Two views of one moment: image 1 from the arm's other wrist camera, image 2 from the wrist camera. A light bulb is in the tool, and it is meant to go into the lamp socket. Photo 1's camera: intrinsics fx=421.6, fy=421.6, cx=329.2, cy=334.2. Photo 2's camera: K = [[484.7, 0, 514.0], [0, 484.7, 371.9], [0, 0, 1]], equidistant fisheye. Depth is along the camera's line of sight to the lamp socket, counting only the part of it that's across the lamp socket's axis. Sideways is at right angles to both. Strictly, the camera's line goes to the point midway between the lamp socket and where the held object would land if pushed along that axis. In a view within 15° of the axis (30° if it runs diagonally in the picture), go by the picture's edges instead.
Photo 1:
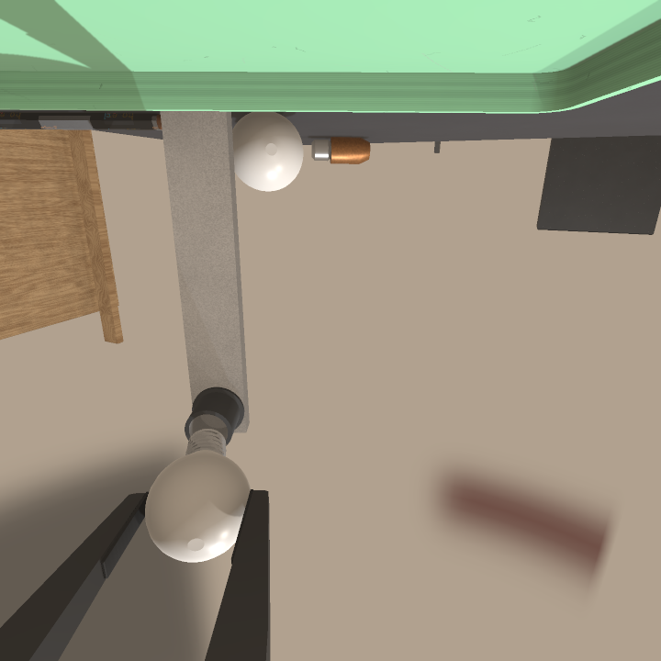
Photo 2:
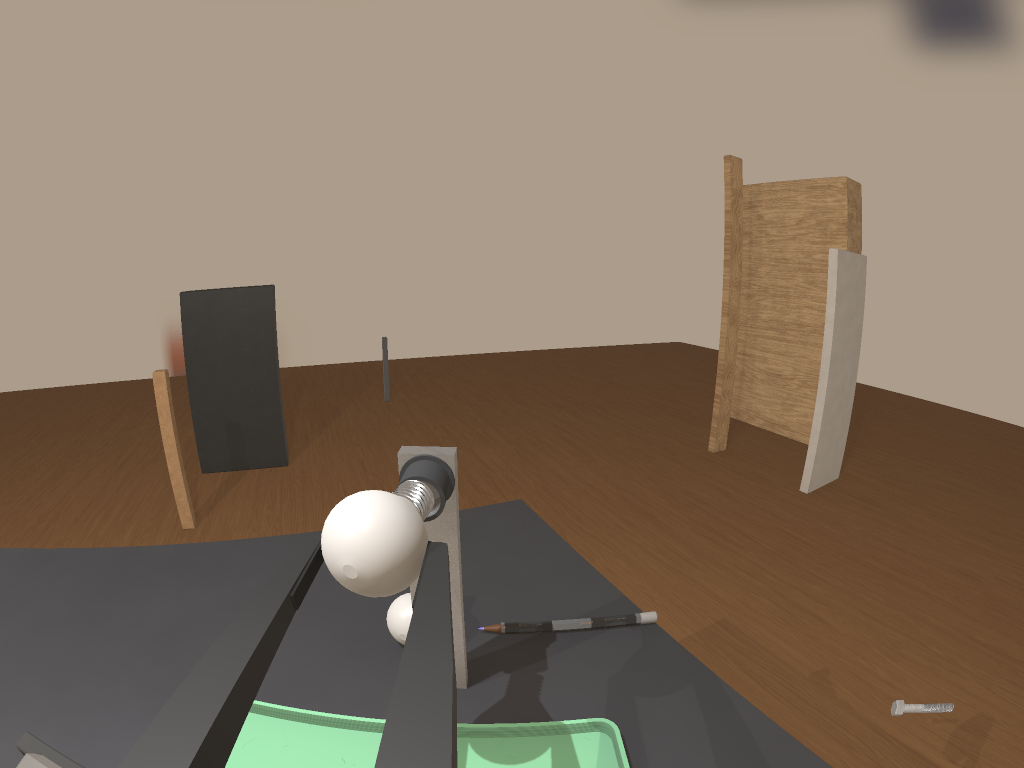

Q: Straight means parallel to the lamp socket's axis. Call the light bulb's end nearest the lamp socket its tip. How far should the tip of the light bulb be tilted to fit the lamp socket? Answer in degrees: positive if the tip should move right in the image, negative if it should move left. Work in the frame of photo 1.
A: +10°

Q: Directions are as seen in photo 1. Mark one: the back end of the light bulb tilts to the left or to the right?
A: right

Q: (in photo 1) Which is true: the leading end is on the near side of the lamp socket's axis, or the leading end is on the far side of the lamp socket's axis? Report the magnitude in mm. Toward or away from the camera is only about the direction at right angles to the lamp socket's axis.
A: 2.8 mm to the far side

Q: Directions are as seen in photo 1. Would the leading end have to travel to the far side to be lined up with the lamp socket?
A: No

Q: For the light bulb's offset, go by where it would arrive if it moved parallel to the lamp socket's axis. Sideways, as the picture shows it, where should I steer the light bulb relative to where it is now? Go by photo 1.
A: Further left

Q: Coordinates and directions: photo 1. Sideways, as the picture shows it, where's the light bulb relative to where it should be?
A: Too far right
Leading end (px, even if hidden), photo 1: (207, 443)
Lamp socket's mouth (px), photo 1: (208, 431)
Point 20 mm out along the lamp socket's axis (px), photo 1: (195, 458)
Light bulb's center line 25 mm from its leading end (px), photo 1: (203, 480)
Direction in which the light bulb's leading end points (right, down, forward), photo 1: [-0.20, -0.34, 0.92]
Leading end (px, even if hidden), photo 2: (416, 497)
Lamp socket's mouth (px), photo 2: (419, 499)
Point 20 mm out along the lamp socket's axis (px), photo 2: (410, 522)
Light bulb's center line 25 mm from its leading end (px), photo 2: (391, 525)
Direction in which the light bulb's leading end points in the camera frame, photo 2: [0.19, -0.19, 0.96]
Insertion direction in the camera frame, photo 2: [-0.01, -0.21, 0.98]
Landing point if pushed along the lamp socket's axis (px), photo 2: (418, 492)
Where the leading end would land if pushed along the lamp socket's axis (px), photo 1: (209, 437)
